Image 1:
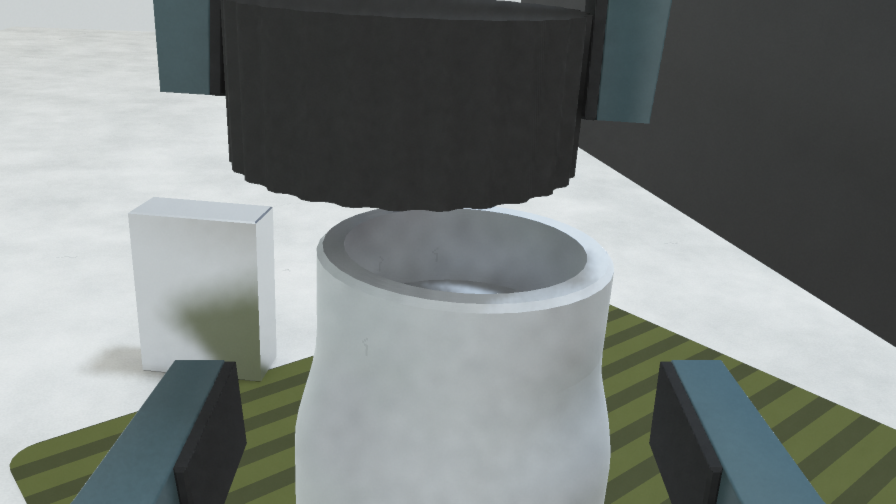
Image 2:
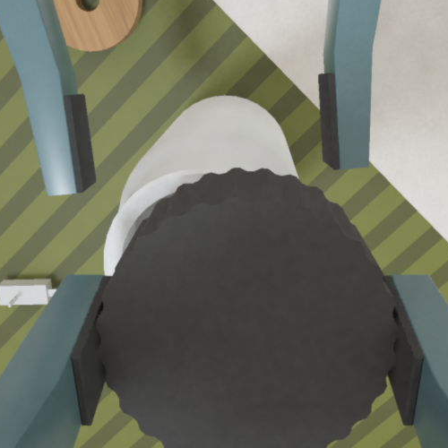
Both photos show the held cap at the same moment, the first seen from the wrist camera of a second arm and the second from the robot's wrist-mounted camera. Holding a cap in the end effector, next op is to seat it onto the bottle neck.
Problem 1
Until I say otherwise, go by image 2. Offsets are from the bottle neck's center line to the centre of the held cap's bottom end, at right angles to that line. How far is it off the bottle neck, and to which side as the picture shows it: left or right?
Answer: 10 mm to the right
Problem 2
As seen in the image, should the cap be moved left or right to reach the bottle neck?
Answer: Left
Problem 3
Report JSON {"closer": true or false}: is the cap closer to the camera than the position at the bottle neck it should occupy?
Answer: {"closer": true}
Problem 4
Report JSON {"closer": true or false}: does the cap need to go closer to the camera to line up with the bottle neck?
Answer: {"closer": false}
